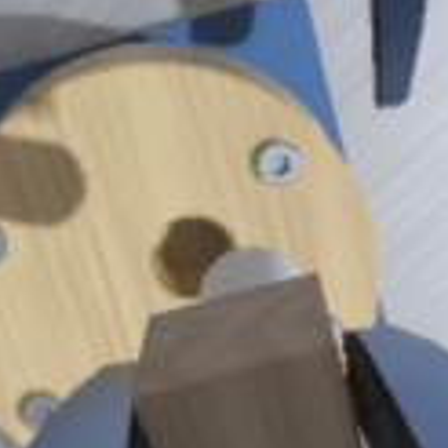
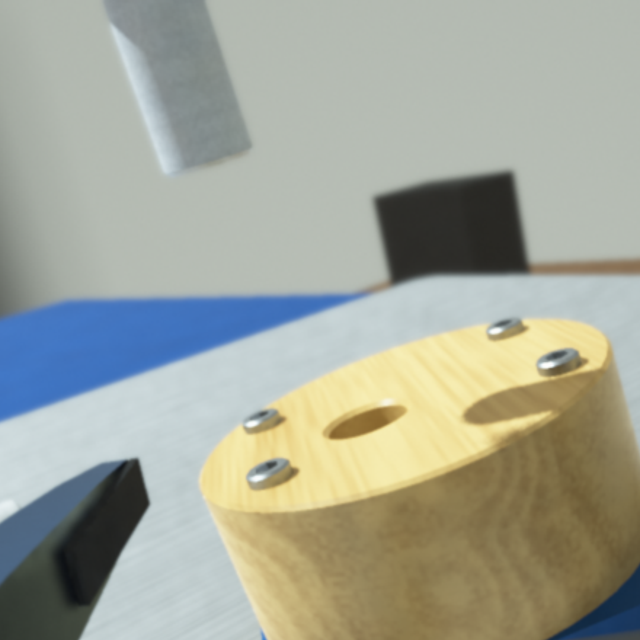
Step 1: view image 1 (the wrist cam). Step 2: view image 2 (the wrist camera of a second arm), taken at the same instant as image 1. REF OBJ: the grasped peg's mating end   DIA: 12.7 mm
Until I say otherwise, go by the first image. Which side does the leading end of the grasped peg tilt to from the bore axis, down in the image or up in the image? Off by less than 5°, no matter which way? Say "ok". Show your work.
Leading end at (253, 296)
30 mm back along its center line: (255, 375)
If it were straight, that would be at (271, 383)
The difference has a component of 8.5 px up in the image
At about 9.61 px/mm, that's 8.5 / 9.61 = 0.9 mm
Its rear end leans asin(0.9 / 30) = 2° that way, so its leading end points down in the image
Final answer: ok
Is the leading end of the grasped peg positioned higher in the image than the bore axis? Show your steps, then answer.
Leading end at (253, 296), bore at (192, 259)
Gap along the axis ≈ 43.8 mm
Pushed straight in, it lands at (235, 214)
Its miss has a component of 44.5 px up in the image
Scale that way ≈ 6.37 px/mm
Offset = 44.5 / 6.37 = 7.0 mm
Final answer: yes
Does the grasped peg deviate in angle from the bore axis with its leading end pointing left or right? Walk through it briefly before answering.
Leading end at (253, 296)
30 mm back along its center line: (255, 375)
If it were straight, that would be at (271, 383)
The difference has a component of 15.9 px left
At about 10.22 px/mm, that's 15.9 / 10.22 = 1.6 mm
Its rear end leans asin(1.6 / 30) = 3° that way, so its leading end points right
Final answer: right
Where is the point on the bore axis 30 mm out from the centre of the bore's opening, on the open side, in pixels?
(196, 318)
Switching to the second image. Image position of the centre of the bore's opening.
(366, 418)
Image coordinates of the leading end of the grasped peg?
(211, 165)
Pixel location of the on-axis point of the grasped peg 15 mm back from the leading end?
(172, 52)
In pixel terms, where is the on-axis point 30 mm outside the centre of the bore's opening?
(299, 237)
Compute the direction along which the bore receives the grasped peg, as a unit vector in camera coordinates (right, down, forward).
[0.31, 0.90, 0.31]
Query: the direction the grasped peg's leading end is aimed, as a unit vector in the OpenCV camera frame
[0.26, 0.90, 0.35]
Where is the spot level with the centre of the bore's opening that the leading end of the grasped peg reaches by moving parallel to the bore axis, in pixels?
(320, 446)
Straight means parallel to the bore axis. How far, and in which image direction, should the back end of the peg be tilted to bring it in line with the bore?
2° to the left
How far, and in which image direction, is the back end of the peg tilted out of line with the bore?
2° to the right
